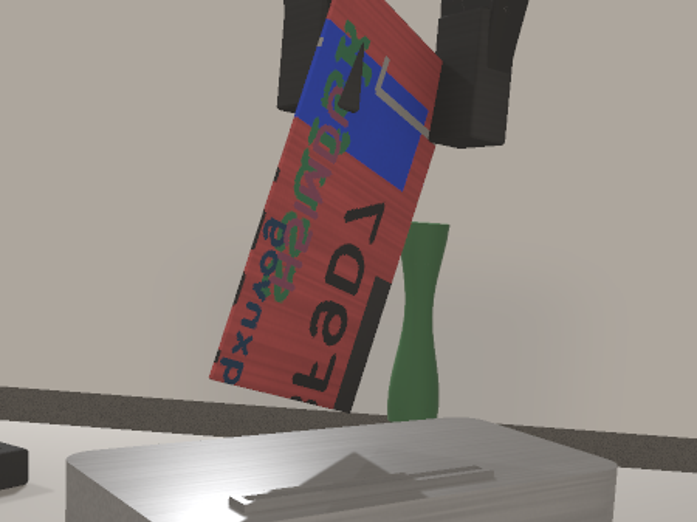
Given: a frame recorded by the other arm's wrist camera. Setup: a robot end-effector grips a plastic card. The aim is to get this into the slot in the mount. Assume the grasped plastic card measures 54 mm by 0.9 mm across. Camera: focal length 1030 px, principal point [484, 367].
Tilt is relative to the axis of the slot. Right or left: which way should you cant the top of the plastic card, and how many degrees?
Left, 15 degrees

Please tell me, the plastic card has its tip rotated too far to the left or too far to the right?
Too far to the left.

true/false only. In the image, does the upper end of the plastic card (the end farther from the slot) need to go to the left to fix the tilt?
true

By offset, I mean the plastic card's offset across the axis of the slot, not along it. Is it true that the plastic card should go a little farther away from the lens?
No

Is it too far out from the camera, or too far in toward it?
Too far out from the camera, 19 mm.

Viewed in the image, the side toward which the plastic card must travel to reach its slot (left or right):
Right

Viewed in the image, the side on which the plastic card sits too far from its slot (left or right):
Left

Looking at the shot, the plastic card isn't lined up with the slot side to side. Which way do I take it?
Right

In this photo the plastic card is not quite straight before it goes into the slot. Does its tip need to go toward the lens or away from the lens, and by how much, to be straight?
Away from the lens, 9°
